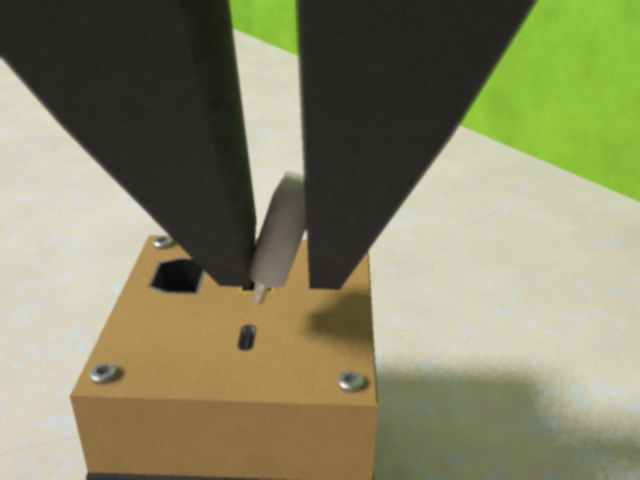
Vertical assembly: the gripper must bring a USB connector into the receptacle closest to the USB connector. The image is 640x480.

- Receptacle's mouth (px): (247, 337)
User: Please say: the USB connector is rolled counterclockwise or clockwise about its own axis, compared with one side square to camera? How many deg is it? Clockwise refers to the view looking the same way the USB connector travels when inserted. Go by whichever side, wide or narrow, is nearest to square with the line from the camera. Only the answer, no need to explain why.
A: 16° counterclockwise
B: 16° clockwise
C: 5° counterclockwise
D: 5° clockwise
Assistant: C
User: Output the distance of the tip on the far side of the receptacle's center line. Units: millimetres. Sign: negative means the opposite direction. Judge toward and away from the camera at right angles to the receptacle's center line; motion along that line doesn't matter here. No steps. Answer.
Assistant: 2
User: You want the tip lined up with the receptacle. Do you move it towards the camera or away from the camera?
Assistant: Towards
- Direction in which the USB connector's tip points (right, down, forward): [-0.32, 0.81, 0.49]
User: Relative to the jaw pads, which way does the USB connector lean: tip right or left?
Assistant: Left
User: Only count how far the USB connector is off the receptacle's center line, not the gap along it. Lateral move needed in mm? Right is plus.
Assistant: -3 mm
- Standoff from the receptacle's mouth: 11 mm
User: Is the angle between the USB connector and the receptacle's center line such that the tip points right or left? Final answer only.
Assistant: Left
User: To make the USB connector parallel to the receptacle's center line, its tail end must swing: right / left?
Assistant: Left
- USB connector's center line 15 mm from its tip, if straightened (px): (257, 234)
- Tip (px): (259, 293)
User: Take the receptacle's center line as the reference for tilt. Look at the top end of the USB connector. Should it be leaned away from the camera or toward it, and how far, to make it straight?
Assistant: Away from the camera, 3 degrees
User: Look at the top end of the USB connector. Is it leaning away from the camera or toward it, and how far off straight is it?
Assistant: Toward the camera, 3 degrees
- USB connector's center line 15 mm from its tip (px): (279, 238)
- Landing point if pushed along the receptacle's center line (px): (260, 331)
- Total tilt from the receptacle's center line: 18°
